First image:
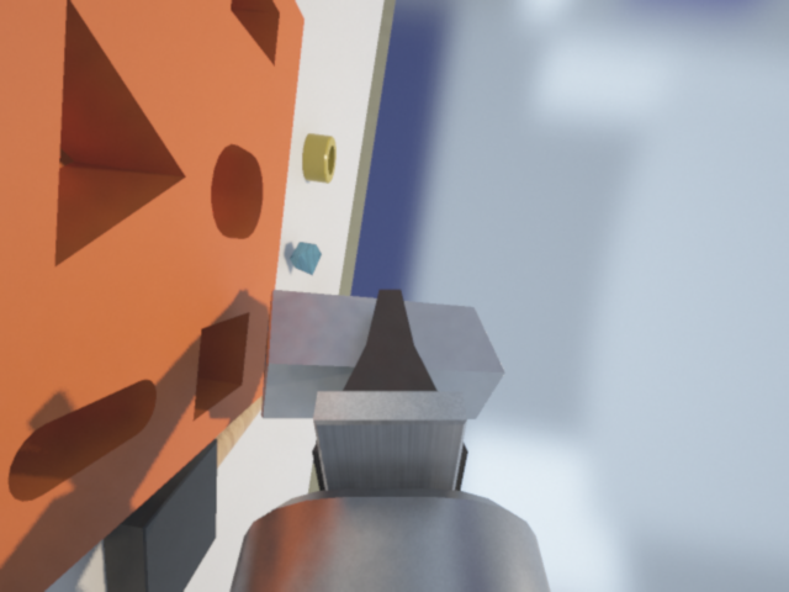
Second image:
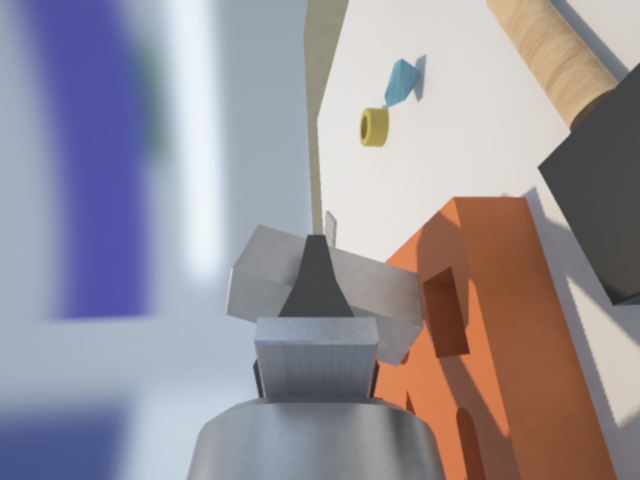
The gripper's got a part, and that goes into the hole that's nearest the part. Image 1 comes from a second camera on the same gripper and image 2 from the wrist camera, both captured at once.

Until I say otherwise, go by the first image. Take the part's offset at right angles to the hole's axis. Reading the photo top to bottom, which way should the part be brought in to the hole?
Toward the bottom
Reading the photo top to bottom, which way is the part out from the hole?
Toward the top
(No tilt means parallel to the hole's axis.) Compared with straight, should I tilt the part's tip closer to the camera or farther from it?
Farther from the camera.
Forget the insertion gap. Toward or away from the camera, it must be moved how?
Away from the camera
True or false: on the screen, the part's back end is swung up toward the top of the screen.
True
